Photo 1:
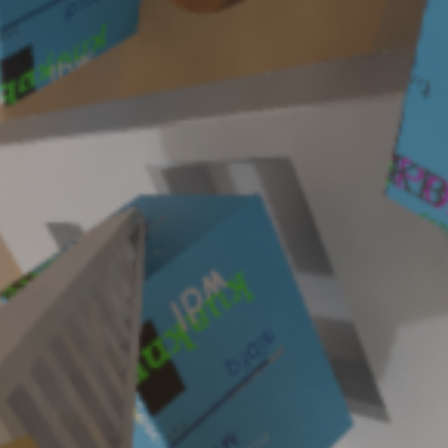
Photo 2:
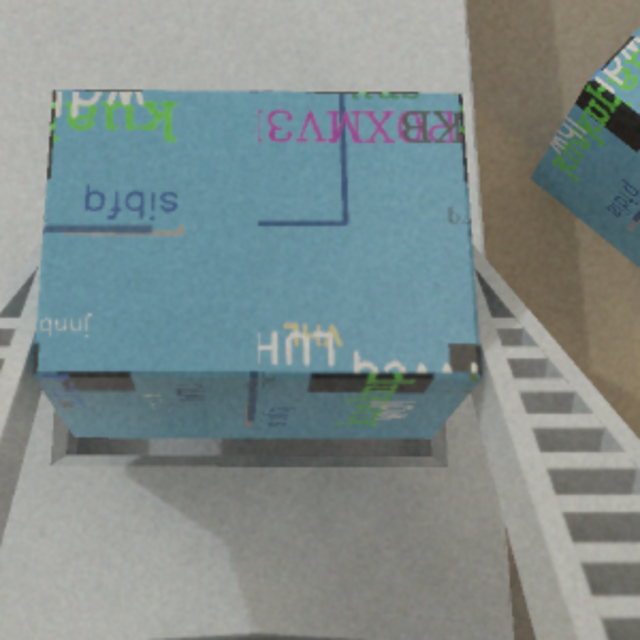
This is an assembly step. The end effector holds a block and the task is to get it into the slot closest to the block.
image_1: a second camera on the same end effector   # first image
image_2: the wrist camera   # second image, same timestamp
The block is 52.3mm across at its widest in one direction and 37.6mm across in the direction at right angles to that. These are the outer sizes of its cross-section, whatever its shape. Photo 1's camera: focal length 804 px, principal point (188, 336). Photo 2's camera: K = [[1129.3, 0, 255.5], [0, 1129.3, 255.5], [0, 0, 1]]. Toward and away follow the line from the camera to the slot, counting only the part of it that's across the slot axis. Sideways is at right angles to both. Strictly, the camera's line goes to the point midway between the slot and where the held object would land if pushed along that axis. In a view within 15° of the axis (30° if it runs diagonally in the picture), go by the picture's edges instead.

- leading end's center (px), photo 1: (246, 305)
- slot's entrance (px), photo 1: (264, 290)
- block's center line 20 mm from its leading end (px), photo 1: (177, 363)
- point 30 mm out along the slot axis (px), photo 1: (161, 376)
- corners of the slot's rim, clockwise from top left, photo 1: (152, 172), (285, 166), (381, 415), (248, 378)
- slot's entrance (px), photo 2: (250, 322)
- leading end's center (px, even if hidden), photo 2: (253, 317)
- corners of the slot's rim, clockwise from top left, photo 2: (79, 201), (420, 203), (434, 454), (64, 452)
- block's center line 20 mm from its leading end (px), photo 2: (255, 274)
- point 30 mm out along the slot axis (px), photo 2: (253, 257)
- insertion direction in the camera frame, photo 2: [-0.02, 0.35, 0.94]
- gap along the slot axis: 0.0061 m
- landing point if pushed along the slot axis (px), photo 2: (252, 328)
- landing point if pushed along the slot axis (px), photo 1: (266, 289)
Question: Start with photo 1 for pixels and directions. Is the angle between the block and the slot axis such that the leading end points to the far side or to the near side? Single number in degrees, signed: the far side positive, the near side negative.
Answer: 0.3
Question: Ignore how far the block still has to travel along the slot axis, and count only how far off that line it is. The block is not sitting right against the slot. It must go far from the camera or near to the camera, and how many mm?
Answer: Far from the camera, by 1.0 mm.
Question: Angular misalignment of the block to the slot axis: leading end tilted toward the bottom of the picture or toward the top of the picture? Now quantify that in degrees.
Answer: up, 0.2 degrees
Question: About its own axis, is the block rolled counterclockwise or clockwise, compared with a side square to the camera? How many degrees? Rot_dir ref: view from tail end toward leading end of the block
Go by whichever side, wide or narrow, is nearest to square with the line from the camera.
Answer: clockwise, 30.0 degrees
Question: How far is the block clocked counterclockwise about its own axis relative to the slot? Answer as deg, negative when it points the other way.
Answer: 0.0
